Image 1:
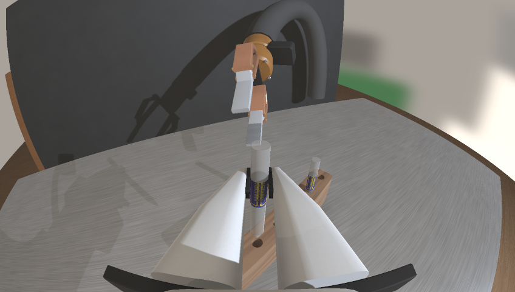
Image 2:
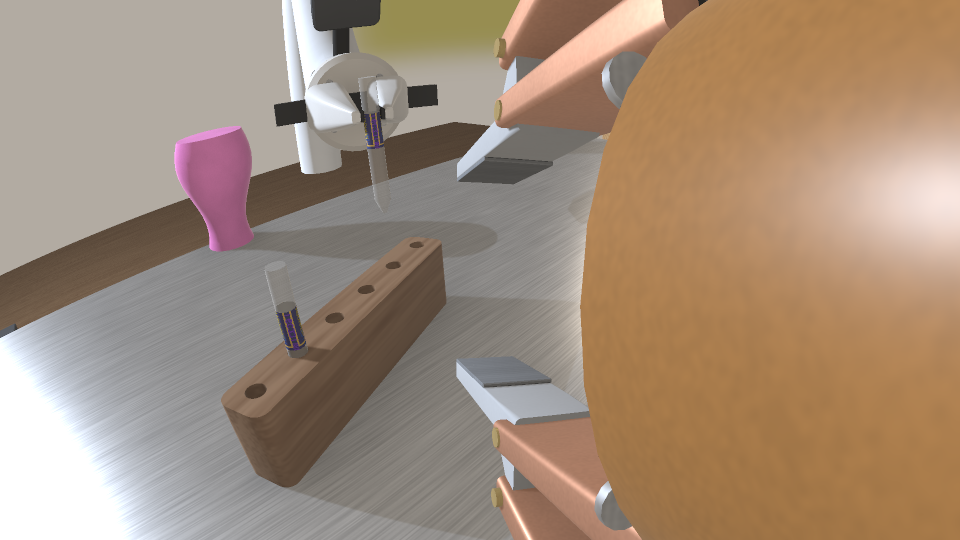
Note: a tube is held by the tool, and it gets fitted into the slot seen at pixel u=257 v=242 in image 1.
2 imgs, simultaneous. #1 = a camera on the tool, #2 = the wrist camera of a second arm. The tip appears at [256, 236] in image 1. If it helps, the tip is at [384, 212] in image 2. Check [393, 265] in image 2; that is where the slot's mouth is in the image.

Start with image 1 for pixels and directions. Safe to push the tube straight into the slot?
No. Shift the tube 11.0 mm farther from the camera. Then push it straight in.
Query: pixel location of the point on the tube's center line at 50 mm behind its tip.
[258, 188]
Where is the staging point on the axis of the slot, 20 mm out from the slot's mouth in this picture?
[257, 230]
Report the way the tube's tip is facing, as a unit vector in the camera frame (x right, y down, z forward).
[-0.03, 0.85, 0.53]
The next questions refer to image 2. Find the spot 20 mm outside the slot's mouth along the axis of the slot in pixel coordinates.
[389, 233]
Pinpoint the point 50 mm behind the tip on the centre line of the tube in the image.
[373, 127]
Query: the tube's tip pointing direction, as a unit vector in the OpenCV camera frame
[0.07, 0.88, 0.46]
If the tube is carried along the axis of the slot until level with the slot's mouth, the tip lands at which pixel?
[390, 257]
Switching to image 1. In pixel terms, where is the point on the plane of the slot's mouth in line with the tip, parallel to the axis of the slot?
[256, 253]
